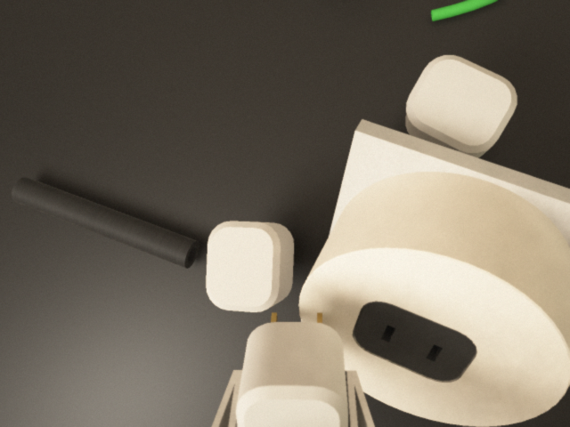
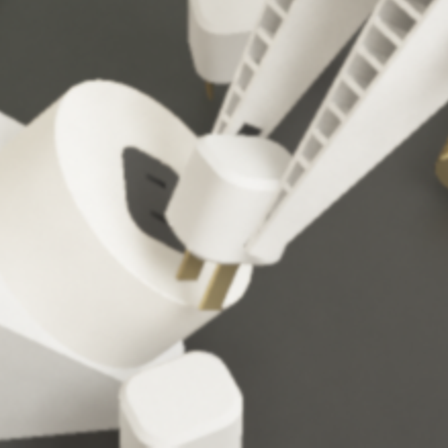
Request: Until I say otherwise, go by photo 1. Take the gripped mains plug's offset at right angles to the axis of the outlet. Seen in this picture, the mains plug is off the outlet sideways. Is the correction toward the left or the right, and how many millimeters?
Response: Toward the right, 30.7 mm

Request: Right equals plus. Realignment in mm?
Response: 30.7 mm

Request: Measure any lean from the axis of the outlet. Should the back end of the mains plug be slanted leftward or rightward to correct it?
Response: It should be slanted leftward.

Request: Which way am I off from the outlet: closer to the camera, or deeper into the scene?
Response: Deeper into the scene.

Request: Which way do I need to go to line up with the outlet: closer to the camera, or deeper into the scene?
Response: Closer to the camera.

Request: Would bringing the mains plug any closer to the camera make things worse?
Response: No

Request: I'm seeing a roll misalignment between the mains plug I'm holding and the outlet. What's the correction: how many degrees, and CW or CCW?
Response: 13° CW

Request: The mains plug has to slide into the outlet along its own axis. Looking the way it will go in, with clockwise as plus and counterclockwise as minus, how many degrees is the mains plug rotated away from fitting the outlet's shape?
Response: -13°

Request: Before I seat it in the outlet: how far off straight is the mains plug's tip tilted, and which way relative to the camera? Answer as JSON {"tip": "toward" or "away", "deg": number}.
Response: {"tip": "away", "deg": 20}
